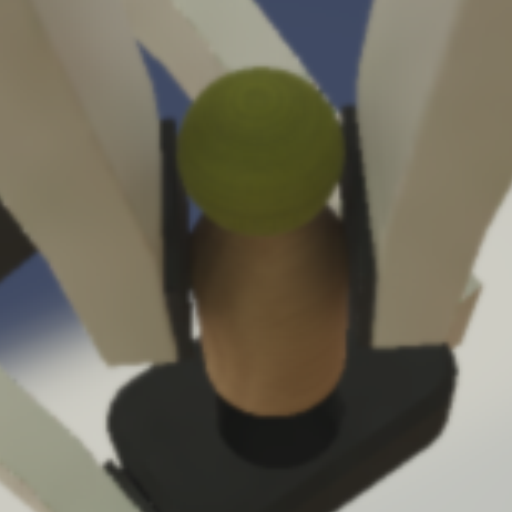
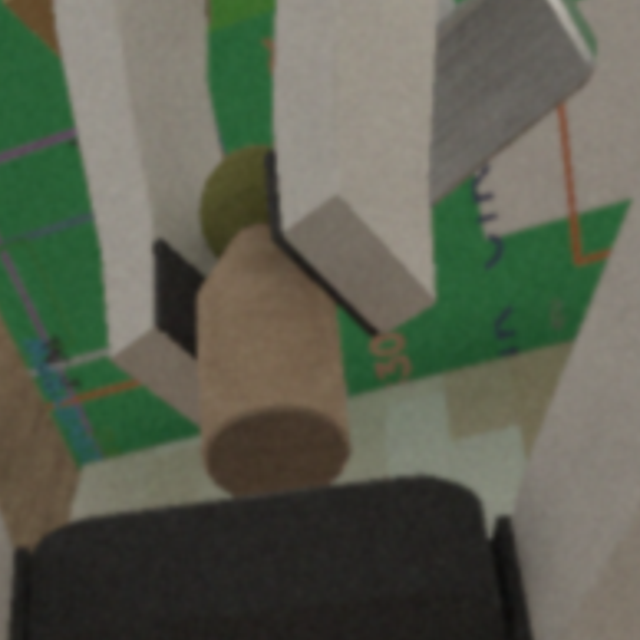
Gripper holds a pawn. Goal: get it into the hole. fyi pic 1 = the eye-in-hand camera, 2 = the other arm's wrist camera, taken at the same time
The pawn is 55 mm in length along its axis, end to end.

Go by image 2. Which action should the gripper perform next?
It's lined up and straight, so push it straight in.
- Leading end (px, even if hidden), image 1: (275, 354)
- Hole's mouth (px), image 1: (279, 409)
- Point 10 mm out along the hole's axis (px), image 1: (277, 380)
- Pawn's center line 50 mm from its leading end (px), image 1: (259, 131)
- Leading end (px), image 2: (276, 459)
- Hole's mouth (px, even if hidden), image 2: (285, 576)
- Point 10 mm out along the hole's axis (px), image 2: (280, 512)
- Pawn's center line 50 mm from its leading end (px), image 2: (256, 196)
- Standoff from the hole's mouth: 18.6 mm
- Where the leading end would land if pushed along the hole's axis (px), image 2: (285, 576)
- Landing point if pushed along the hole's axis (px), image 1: (279, 409)
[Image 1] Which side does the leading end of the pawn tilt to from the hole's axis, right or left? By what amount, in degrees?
0 deg
